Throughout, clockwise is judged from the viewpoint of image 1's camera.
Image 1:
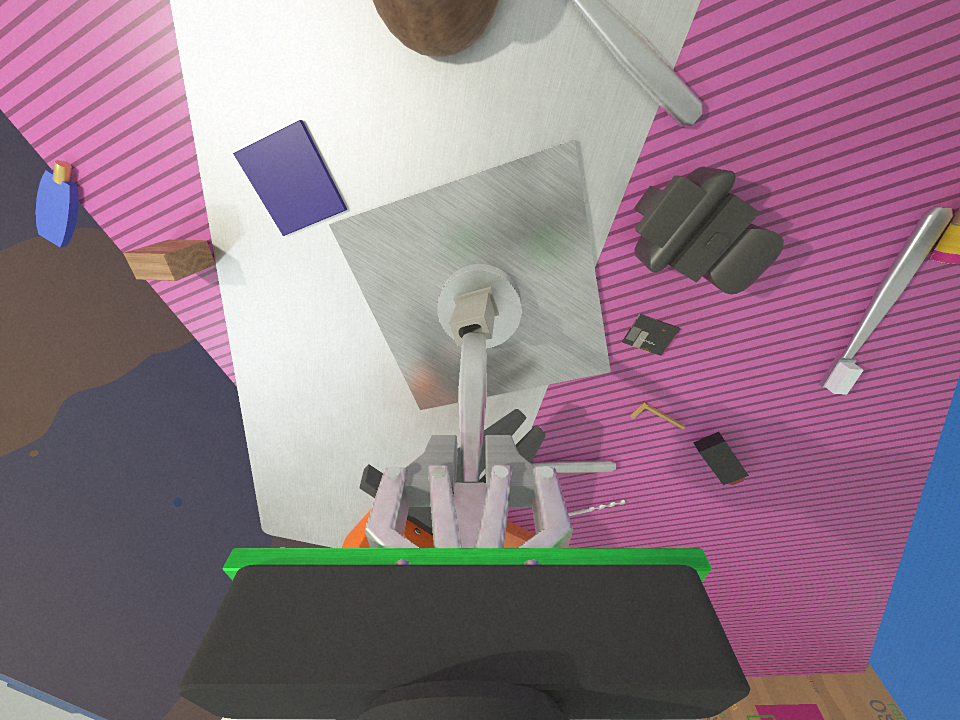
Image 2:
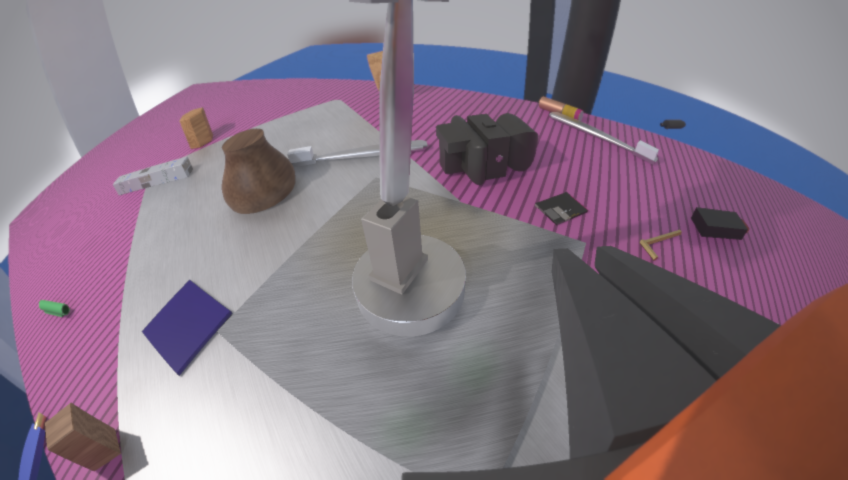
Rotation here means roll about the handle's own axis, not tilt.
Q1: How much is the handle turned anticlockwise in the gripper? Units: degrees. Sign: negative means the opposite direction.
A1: 0
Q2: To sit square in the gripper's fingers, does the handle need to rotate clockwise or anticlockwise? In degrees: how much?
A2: 0 deg
